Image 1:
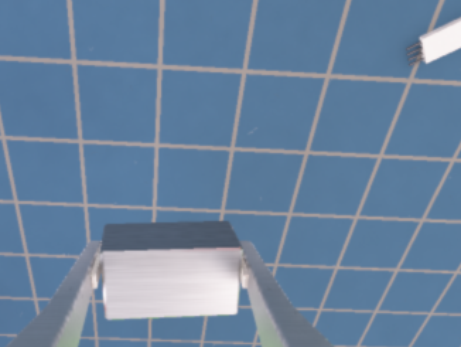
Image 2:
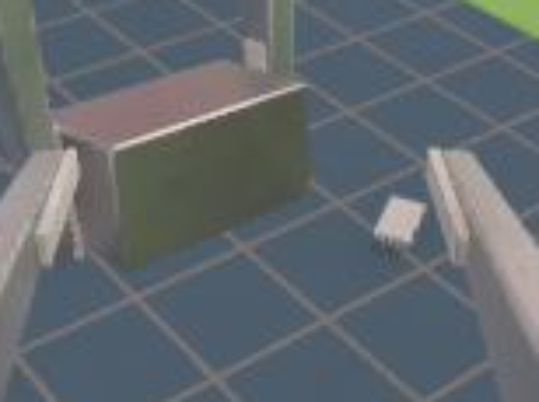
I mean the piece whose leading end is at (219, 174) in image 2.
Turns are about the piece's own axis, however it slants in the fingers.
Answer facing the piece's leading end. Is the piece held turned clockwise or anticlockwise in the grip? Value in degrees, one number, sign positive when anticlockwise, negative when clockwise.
-4

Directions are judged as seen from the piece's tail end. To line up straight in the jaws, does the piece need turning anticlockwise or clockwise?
Clockwise
